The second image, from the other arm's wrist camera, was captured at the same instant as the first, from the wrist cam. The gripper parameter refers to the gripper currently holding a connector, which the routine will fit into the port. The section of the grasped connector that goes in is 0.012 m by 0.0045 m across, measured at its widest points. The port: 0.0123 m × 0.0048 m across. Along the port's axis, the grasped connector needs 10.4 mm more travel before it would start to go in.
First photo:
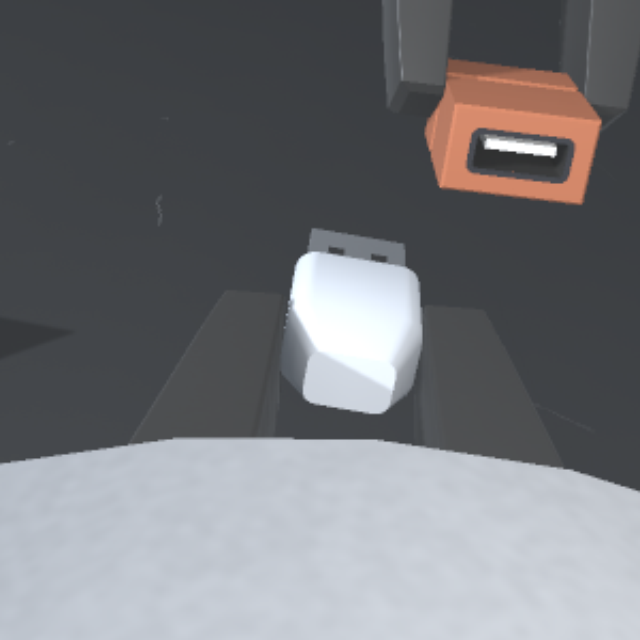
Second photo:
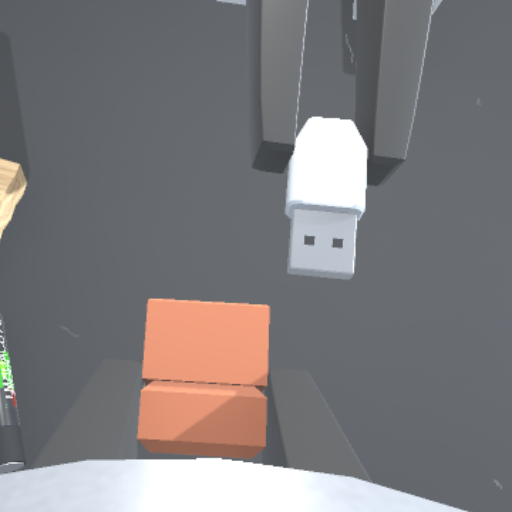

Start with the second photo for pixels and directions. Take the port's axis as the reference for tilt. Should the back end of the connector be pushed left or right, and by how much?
Left, 3°
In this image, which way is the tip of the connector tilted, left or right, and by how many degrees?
Left, 3 degrees
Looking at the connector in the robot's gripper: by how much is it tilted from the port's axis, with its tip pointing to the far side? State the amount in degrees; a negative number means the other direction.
0
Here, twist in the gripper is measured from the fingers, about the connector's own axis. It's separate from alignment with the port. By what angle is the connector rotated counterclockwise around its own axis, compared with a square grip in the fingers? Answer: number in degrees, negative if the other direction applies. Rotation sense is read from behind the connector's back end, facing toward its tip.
-6
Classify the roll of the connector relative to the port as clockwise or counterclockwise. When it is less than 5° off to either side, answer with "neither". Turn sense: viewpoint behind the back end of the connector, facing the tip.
neither
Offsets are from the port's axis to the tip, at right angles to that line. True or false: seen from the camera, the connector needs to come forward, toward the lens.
True
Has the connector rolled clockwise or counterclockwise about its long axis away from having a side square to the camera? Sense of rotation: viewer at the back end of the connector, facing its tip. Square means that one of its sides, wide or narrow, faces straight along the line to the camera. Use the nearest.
counterclockwise
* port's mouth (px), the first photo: (520, 156)
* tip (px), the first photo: (355, 250)
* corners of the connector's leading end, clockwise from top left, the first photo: (312, 227), (405, 243), (398, 274), (306, 258)
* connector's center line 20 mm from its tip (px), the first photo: (351, 329)
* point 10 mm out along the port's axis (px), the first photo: (534, 184)
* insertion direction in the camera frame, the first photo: [0.00, -0.37, 0.93]
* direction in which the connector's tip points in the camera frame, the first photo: [0.06, -0.36, 0.93]
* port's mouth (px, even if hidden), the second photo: (207, 308)
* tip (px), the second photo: (320, 274)
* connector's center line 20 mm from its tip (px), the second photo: (326, 176)
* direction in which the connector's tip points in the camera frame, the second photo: [-0.11, 0.95, -0.28]
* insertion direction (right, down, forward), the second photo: [-0.06, 0.96, -0.28]
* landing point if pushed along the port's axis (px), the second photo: (319, 328)
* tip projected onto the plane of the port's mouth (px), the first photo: (353, 217)
